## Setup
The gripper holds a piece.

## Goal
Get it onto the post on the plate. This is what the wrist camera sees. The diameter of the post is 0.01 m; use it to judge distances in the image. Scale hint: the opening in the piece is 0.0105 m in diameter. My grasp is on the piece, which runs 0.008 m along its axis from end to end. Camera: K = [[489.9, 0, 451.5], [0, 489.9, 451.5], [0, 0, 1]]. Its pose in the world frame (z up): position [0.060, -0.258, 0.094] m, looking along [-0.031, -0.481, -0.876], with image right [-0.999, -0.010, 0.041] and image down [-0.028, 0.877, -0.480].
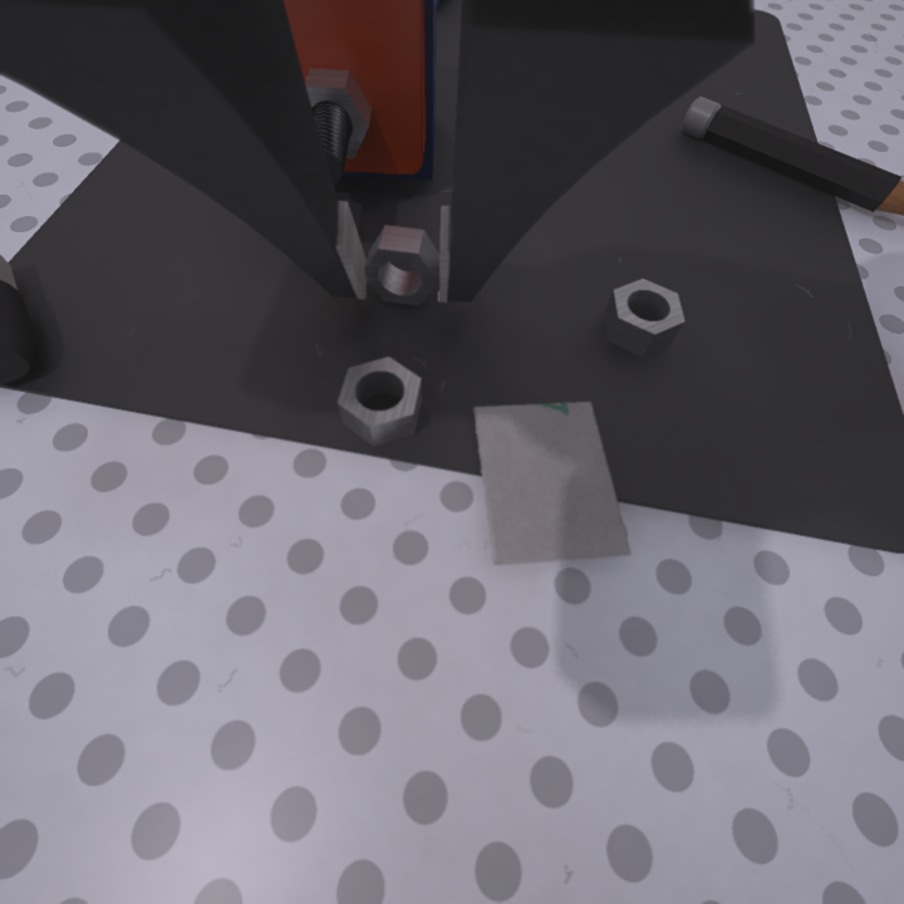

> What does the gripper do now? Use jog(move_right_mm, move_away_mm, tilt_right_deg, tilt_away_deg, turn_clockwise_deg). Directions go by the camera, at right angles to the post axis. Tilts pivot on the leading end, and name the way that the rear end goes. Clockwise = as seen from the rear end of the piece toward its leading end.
jog(-22.4, -11.1, 7, -2, 0)

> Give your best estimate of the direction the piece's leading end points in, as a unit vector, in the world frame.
[-0.12, -0.99, 0.01]

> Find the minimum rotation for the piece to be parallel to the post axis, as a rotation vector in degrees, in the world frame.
[0, 0, 7]

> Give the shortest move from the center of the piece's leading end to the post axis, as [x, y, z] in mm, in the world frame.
[19.1, 0.0, 16.1]

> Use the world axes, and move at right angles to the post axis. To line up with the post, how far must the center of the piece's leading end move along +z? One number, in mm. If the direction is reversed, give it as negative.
16
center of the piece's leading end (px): (406, 254)
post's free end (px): (320, 169)
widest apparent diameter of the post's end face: 47 px
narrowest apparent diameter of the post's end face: 37 px
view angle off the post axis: 34 degrees
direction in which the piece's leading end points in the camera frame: [0.13, -0.87, 0.48]
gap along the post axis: 8 mm
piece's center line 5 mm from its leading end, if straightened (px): (405, 268)
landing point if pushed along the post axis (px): (407, 234)
